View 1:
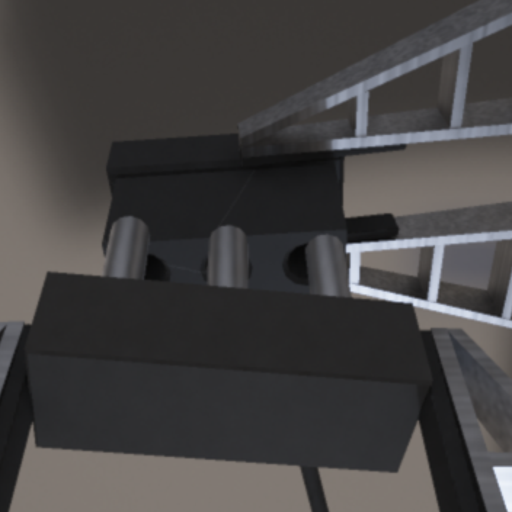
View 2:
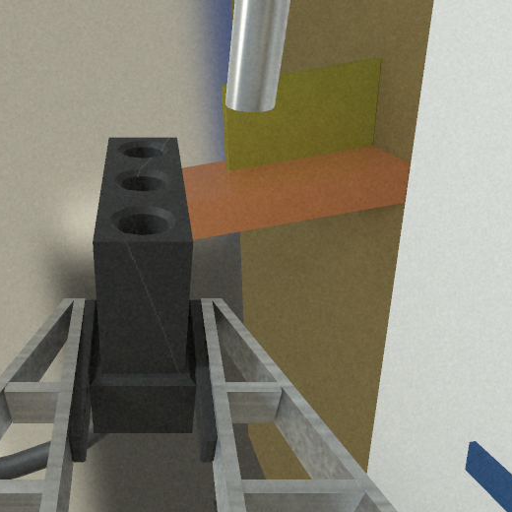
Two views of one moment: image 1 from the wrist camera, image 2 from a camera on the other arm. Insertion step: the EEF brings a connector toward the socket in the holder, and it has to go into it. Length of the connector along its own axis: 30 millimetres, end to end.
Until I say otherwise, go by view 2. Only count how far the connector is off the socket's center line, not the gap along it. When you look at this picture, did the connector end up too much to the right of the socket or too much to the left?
right

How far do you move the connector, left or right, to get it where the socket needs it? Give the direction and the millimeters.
12.6 mm left

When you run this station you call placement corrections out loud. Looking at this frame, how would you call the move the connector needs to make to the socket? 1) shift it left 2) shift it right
1
